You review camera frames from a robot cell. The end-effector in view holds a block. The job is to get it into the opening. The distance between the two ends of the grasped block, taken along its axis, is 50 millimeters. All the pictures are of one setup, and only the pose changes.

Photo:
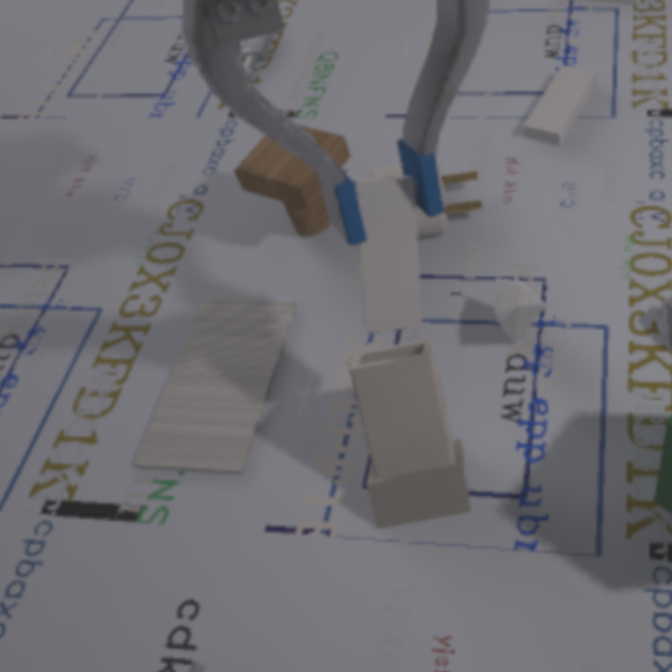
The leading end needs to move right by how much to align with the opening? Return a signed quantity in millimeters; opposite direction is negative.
-2.2

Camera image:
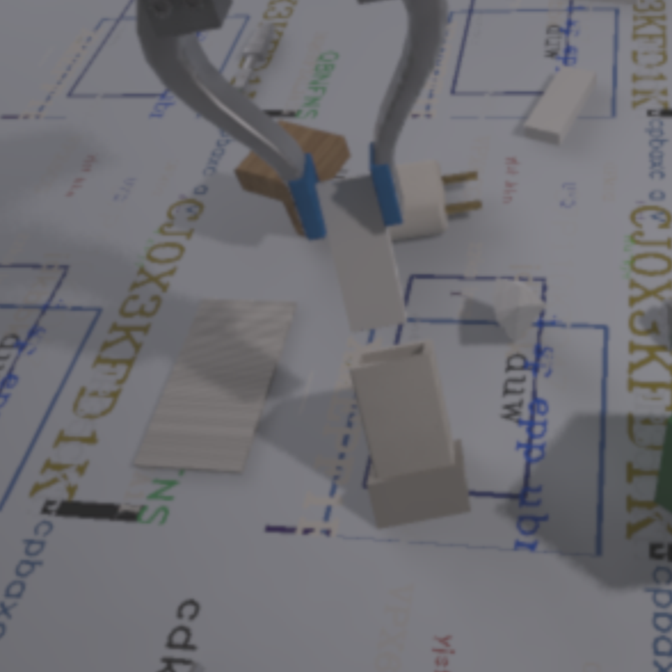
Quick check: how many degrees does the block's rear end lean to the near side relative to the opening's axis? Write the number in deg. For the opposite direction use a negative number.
0.0
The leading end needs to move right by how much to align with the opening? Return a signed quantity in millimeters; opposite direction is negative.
1.9

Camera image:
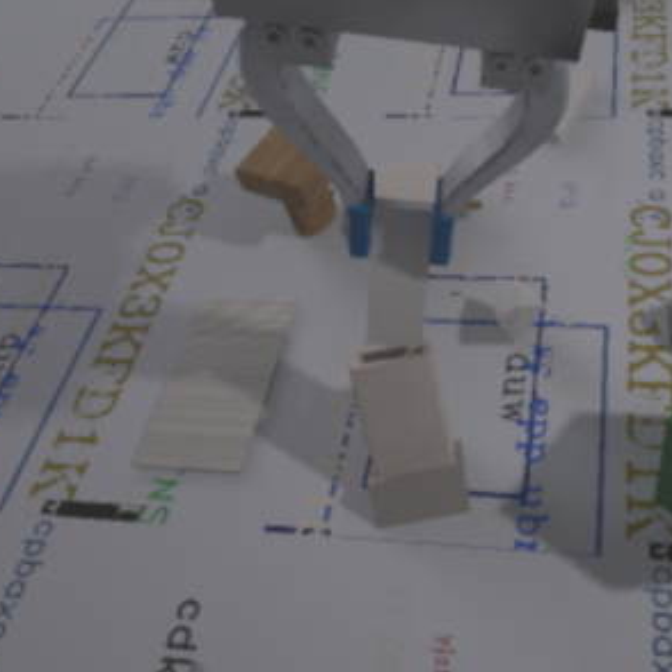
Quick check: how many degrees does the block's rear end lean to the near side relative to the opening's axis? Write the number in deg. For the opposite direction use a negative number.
15.7
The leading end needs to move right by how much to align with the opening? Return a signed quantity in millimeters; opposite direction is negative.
-1.9

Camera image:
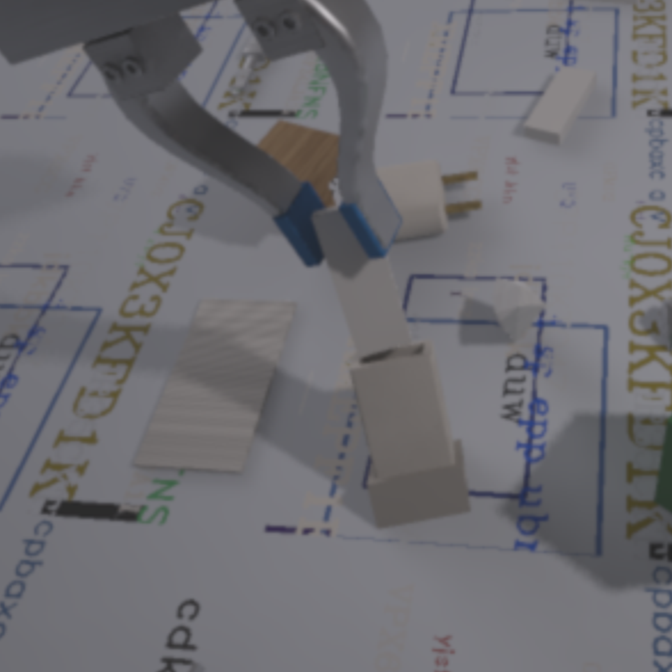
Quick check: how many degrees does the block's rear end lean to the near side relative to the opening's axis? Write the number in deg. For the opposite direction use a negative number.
2.8
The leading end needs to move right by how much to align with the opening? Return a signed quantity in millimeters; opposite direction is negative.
1.7

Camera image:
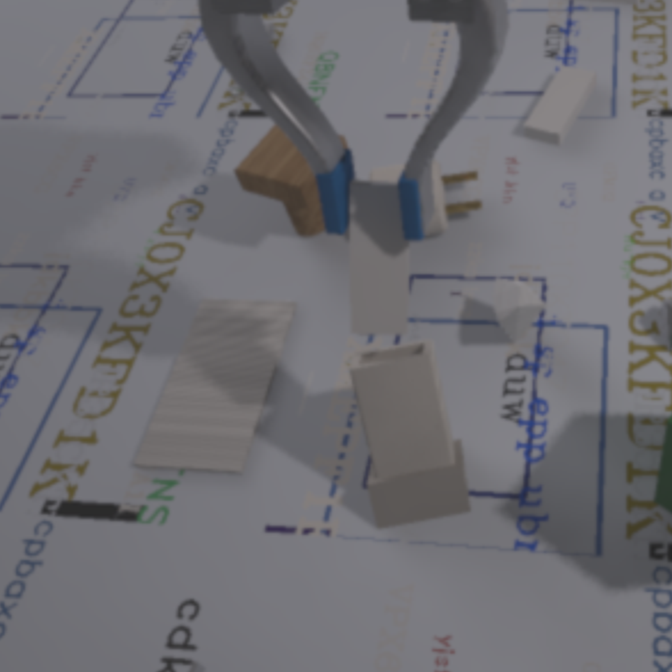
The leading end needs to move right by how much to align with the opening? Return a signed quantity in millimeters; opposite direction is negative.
2.3

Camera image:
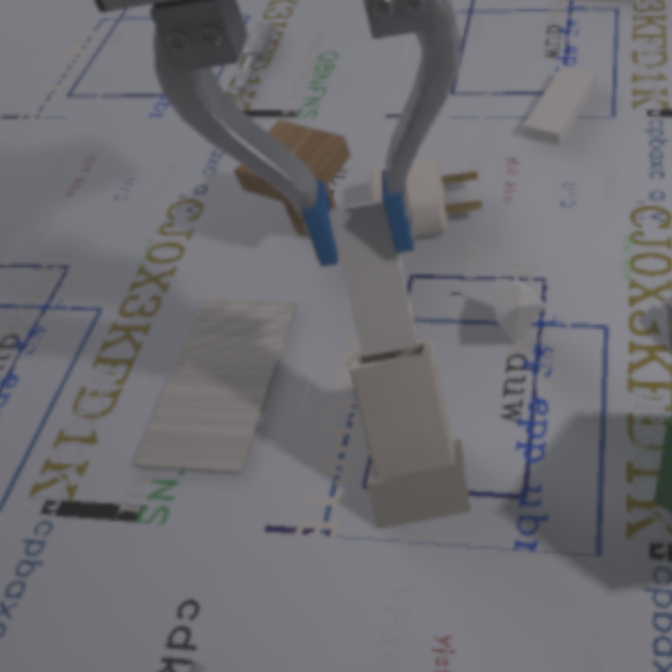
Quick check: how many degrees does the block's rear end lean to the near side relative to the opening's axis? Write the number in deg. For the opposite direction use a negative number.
0.0
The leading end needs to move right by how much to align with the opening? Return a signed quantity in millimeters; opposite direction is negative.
0.0

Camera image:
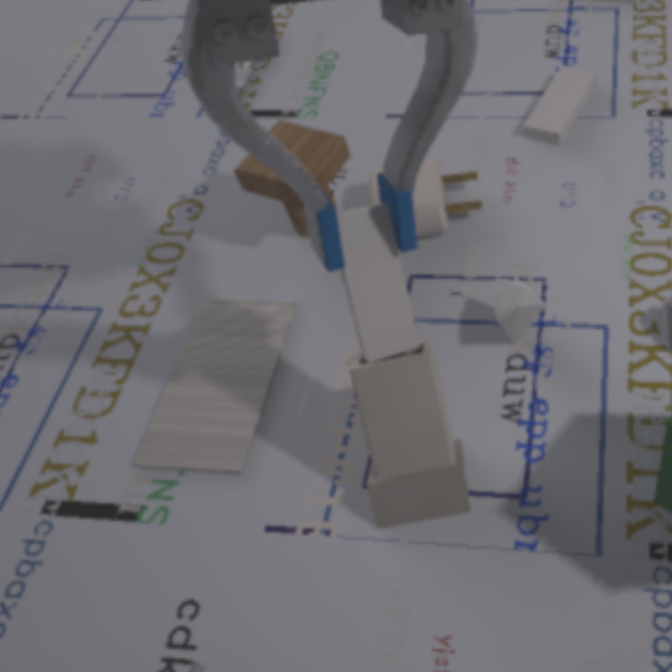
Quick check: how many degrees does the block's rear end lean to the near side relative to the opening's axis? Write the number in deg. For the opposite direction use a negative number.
-2.5

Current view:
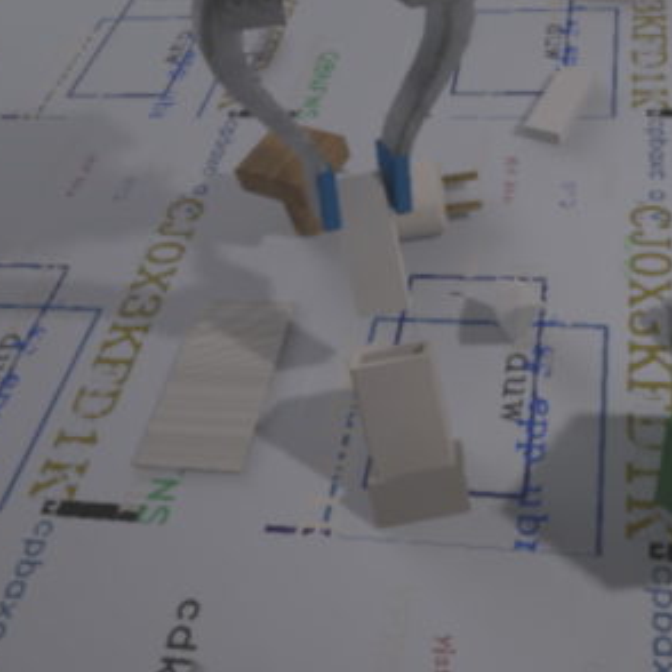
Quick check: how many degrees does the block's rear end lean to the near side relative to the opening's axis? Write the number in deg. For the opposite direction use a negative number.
0.0
